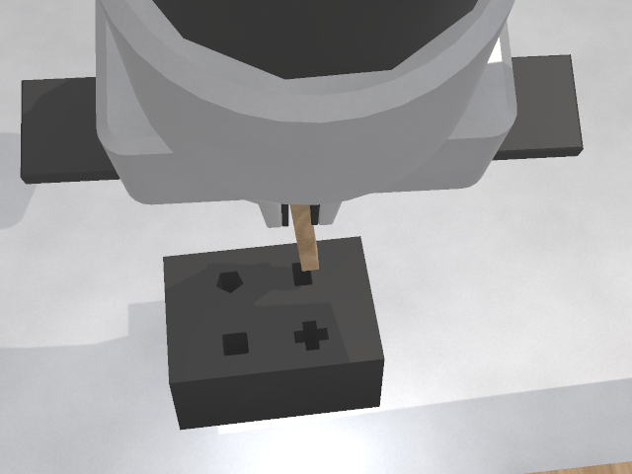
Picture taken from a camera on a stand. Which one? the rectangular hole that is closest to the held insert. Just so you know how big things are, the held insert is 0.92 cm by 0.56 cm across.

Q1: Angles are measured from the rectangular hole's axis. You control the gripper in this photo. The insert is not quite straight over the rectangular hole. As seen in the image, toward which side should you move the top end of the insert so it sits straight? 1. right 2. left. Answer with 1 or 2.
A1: 1

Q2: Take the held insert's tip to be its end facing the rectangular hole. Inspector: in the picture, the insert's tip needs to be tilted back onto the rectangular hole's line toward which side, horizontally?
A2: Left

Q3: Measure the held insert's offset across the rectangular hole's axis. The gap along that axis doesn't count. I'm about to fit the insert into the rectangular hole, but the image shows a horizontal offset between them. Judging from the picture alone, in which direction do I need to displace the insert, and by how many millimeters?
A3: Left, 2.6 mm.

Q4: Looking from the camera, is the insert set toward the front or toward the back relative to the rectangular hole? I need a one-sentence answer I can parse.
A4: It is set toward the front.

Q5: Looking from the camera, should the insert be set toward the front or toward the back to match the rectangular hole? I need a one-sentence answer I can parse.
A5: It should be set toward the back.

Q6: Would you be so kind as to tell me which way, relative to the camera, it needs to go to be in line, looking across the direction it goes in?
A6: Away from the camera
